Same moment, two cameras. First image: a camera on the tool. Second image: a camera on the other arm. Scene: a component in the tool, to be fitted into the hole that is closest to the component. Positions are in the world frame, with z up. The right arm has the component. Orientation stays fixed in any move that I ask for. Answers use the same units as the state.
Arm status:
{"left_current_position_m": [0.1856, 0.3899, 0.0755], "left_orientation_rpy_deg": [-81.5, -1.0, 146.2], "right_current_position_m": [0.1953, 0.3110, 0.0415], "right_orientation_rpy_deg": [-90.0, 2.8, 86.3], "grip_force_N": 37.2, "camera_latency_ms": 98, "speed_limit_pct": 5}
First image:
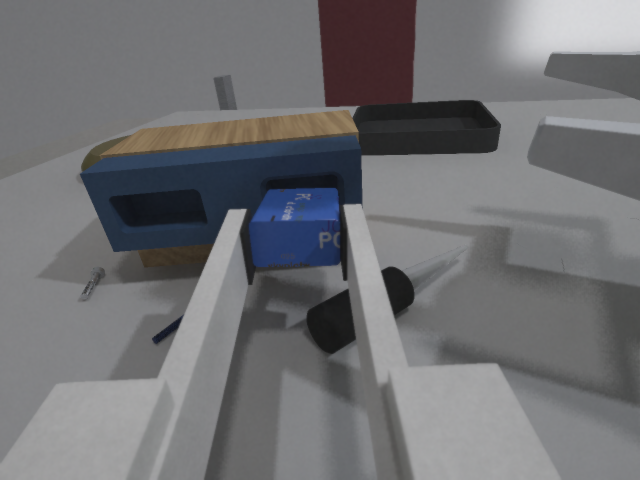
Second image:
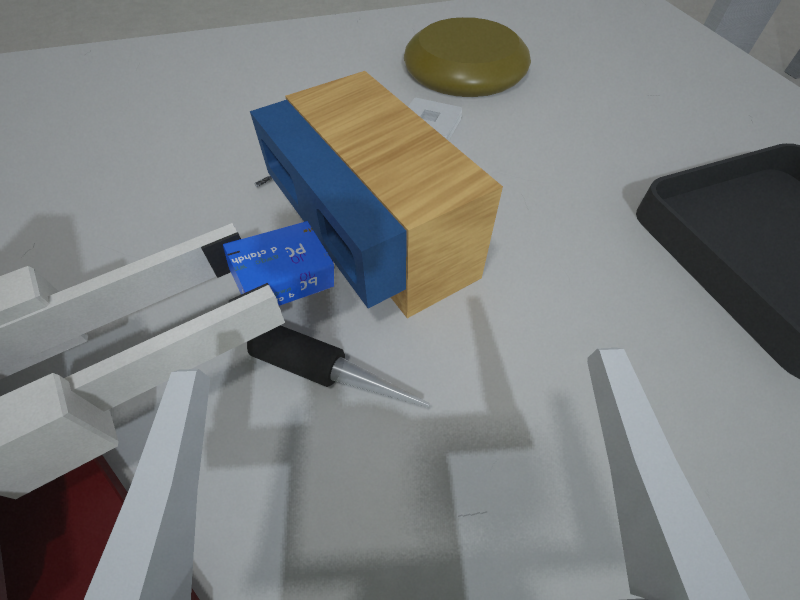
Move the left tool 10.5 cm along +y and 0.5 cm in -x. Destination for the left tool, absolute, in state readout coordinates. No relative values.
[0.1806, 0.4949, 0.0755]
